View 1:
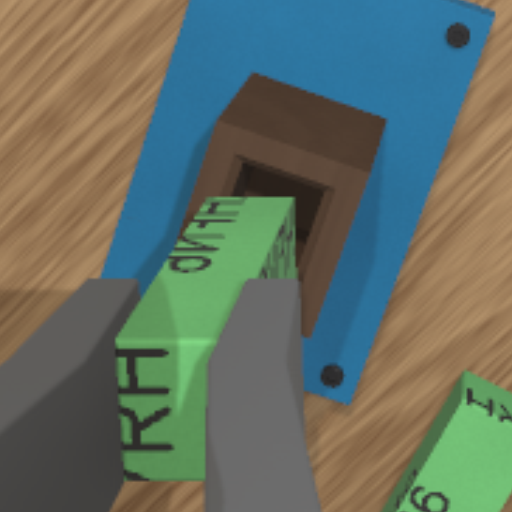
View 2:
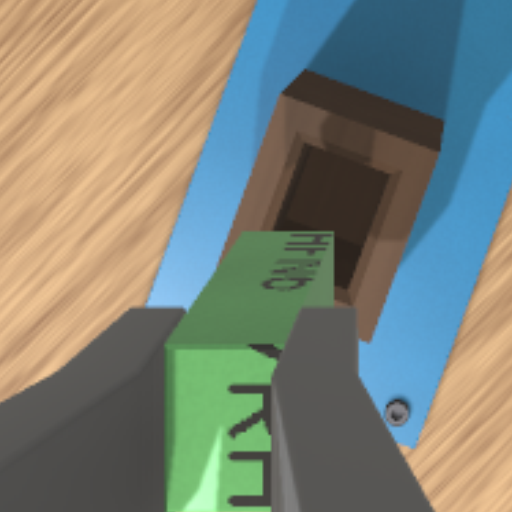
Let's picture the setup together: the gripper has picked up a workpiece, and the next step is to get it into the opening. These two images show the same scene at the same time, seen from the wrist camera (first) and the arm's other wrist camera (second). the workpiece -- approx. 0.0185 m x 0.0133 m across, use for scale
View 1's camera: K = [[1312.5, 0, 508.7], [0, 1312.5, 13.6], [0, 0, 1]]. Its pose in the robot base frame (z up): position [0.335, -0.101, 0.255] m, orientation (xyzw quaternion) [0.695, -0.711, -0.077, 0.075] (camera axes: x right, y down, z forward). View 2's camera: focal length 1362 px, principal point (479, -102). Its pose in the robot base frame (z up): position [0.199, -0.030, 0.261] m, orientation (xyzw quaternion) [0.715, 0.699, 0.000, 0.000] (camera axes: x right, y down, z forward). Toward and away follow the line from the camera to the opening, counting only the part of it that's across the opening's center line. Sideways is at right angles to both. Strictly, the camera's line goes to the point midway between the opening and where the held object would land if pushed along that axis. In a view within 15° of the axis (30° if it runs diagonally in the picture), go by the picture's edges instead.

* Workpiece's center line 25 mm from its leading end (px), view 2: (261, 351)
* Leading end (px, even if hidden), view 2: (289, 293)
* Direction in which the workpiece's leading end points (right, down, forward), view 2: [0.00, -0.01, 1.00]
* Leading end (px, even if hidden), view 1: (253, 252)
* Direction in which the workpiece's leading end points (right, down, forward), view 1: [0.00, -0.20, 0.98]
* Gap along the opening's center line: 23 mm
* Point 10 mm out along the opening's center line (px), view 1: (253, 253)

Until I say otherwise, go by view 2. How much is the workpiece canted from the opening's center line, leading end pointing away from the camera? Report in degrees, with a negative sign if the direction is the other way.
0
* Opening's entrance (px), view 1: (264, 231)

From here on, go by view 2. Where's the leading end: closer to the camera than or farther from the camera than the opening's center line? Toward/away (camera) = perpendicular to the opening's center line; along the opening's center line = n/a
Farther

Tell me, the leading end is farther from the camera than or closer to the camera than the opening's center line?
Farther
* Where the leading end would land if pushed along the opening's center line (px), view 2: (308, 253)
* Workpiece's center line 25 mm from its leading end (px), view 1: (219, 321)
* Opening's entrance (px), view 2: (324, 218)
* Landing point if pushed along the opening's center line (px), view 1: (278, 201)
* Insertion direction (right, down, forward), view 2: [0.00, 0.00, 1.00]
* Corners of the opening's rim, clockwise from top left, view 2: (302, 144), (389, 176), (346, 293), (260, 261)
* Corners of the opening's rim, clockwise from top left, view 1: (240, 165), (323, 194), (287, 296), (205, 268)

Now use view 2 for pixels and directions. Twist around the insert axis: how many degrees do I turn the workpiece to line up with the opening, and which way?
20°, clockwise

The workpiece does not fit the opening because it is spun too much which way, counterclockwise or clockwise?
counterclockwise
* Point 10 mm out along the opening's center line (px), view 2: (317, 233)
